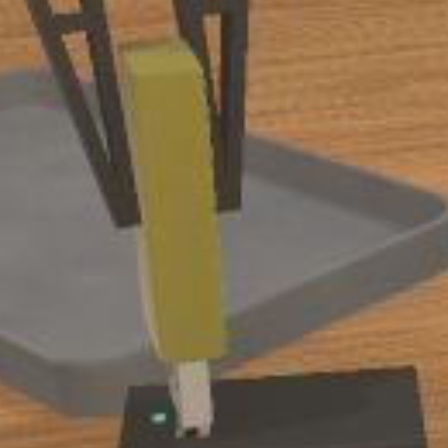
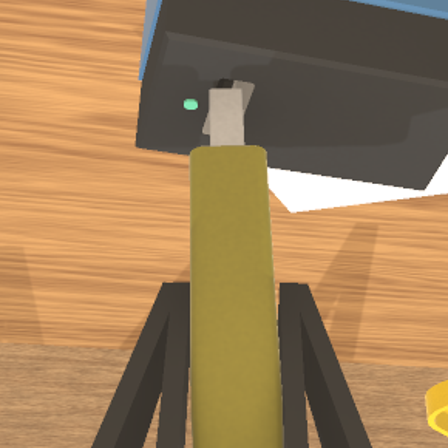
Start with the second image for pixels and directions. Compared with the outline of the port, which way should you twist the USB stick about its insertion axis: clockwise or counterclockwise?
Twist it clockwise.

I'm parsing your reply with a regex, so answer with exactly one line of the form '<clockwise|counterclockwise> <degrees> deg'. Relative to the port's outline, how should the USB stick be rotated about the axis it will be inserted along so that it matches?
clockwise 13 deg

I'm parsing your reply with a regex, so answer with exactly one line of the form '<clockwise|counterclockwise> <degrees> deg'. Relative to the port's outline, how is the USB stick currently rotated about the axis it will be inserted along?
counterclockwise 13 deg

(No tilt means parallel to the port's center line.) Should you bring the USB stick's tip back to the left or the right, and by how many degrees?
The right, 3°
